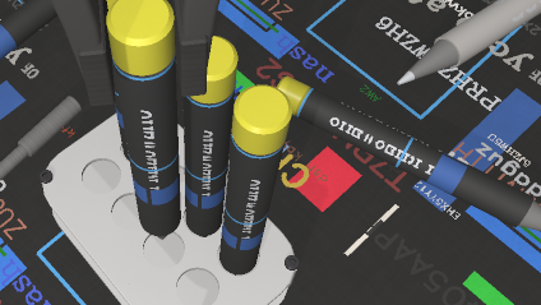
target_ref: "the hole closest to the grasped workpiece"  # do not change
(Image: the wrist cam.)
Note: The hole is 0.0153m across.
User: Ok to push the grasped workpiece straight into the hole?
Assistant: Yes. It's lined up and straight, so push it straight in.

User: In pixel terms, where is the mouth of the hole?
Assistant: (163, 248)

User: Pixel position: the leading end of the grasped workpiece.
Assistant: (162, 238)

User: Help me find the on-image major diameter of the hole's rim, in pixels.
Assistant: 42 px

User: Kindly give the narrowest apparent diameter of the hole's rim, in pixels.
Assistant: 40 px

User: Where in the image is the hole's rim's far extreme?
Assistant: (161, 229)

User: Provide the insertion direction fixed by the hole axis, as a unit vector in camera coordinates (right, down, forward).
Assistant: [0.07, 0.45, 0.89]

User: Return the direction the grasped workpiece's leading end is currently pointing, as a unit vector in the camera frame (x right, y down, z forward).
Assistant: [0.07, 0.45, 0.89]

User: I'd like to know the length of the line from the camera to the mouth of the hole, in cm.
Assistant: 27.3 cm

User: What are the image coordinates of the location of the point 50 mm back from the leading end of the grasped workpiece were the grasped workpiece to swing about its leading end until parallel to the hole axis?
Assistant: (156, 176)

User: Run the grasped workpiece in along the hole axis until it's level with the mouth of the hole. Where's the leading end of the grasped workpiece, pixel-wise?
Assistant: (163, 250)

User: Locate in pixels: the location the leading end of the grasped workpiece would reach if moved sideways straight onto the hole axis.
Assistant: (162, 236)
